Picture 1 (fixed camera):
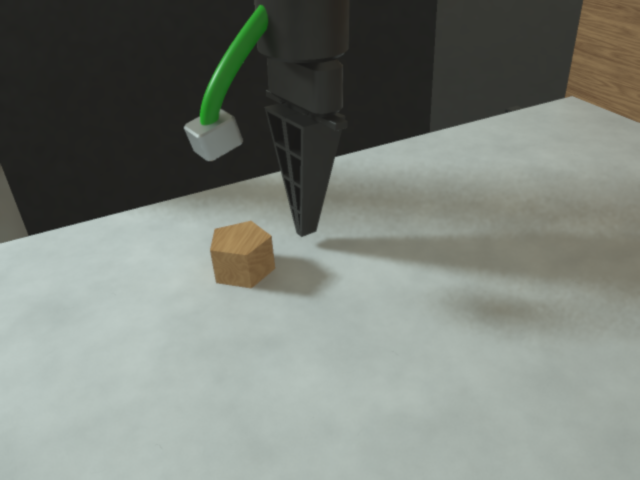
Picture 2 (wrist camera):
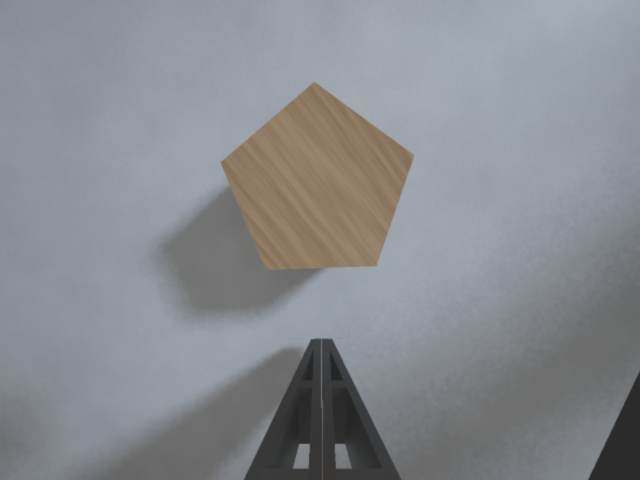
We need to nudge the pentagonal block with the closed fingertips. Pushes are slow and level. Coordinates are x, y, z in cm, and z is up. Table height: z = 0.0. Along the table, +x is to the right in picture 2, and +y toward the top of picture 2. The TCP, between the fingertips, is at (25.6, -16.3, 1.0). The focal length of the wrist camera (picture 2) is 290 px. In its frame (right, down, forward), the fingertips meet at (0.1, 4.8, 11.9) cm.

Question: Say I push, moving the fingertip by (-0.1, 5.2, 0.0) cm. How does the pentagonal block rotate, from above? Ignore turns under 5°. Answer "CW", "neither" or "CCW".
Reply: neither
